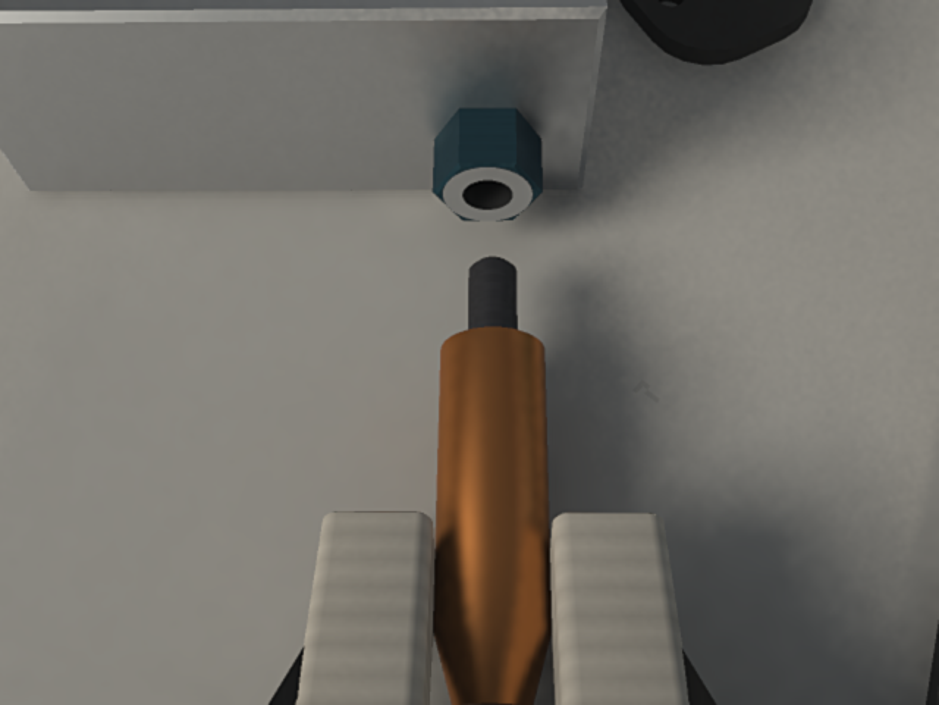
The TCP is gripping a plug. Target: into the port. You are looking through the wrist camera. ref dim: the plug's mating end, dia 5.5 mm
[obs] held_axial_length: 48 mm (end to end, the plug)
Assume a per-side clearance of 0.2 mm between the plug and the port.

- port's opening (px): x=487, y=195
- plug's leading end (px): x=492, y=265
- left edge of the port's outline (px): x=462, y=195
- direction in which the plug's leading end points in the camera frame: [0.01, -0.89, 0.45]
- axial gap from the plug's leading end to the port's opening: 8.0 mm
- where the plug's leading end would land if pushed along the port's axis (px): x=492, y=207
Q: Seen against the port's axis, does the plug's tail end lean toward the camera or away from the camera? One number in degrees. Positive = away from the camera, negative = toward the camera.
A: 0
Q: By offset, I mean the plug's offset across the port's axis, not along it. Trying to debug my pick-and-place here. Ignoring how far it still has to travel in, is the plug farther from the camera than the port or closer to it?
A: Farther
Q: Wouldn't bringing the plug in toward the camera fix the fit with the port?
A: Yes
